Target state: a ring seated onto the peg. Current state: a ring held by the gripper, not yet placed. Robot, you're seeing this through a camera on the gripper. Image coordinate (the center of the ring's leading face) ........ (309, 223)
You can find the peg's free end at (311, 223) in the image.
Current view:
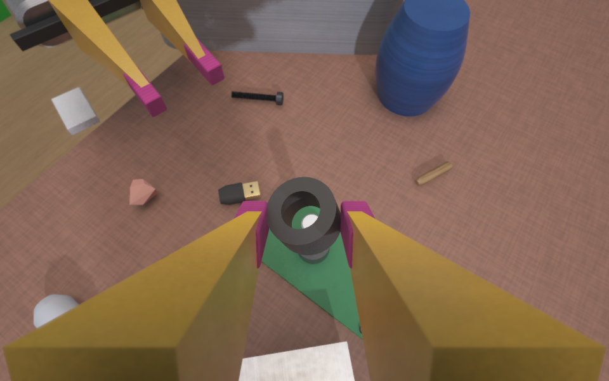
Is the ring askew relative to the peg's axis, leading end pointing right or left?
right
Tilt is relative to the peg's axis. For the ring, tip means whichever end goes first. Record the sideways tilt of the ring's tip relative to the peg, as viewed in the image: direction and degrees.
Right, 10.8°
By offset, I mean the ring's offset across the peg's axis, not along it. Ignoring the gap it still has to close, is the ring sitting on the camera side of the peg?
Yes
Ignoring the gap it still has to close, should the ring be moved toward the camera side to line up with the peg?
No
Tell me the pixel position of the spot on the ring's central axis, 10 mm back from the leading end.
(302, 213)
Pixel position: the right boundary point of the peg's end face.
(320, 222)
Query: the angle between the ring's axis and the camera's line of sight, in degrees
22.1°
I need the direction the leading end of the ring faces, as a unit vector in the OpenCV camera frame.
[0.22, 0.39, 0.89]
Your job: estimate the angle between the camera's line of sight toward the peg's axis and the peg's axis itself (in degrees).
18.7°
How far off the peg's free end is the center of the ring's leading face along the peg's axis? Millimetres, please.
77.9 mm
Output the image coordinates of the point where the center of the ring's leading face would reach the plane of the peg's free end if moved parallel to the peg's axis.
(313, 269)
